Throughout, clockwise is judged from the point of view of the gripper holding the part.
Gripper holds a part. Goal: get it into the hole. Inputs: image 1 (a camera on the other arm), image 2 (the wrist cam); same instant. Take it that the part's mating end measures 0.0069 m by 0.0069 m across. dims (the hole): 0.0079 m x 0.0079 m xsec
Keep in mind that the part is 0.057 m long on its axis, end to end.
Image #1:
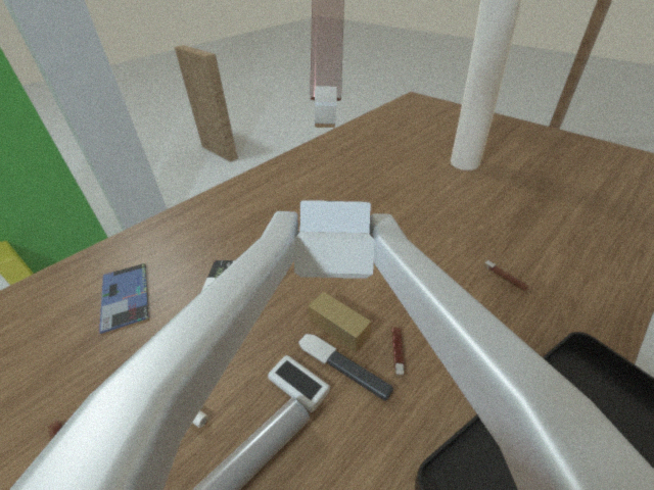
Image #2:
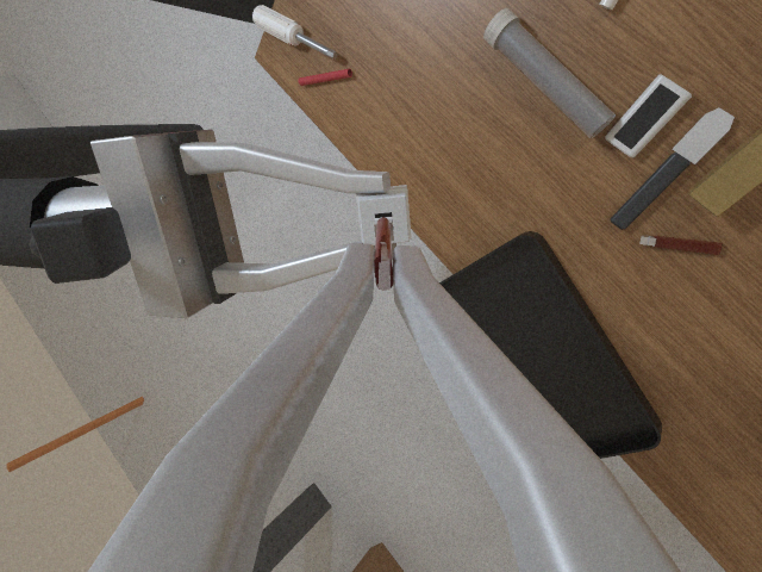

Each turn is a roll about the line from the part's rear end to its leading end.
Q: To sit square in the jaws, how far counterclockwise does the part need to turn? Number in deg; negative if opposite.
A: -9.0
